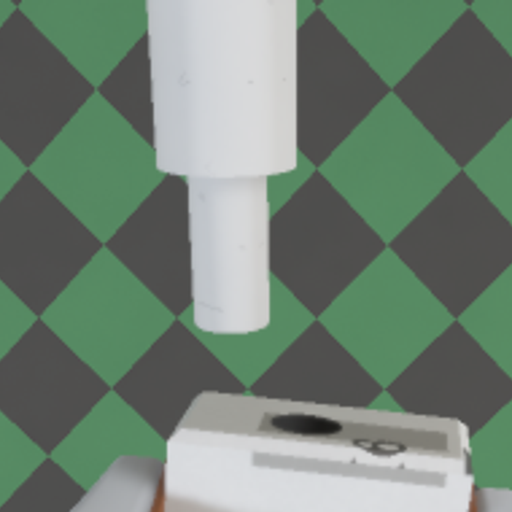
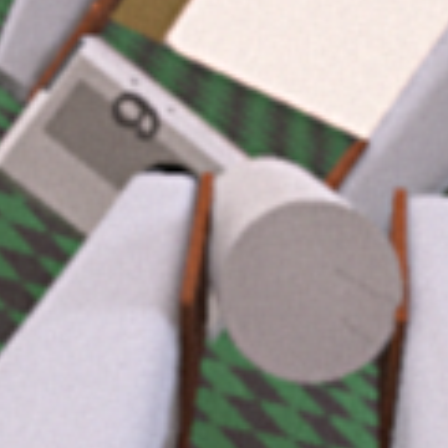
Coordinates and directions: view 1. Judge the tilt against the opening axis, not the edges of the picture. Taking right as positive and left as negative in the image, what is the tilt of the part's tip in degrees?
5°

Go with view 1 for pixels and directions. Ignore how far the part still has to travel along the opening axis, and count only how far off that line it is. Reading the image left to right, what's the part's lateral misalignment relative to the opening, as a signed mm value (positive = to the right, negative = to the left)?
-9 mm

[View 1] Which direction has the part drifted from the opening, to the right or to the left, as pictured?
It has drifted to the left.

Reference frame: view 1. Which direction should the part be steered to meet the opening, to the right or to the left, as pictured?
It should be steered to the right.

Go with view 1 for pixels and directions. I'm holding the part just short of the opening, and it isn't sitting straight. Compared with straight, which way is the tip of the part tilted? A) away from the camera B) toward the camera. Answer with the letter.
A

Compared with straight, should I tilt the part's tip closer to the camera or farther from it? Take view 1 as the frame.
Closer to the camera.

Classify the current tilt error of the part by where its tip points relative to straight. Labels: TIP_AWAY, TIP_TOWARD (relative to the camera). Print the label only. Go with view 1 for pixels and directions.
TIP_AWAY

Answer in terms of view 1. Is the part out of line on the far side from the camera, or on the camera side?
On the camera side, 5 mm.

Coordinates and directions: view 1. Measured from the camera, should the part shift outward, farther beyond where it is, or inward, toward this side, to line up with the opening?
Outward
